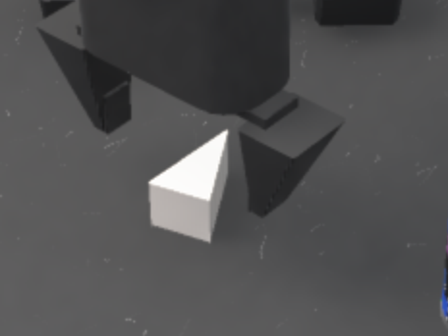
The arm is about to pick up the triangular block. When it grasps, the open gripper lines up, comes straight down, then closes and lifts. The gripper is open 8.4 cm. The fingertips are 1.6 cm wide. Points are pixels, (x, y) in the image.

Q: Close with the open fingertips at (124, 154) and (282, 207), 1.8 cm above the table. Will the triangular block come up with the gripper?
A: Yes
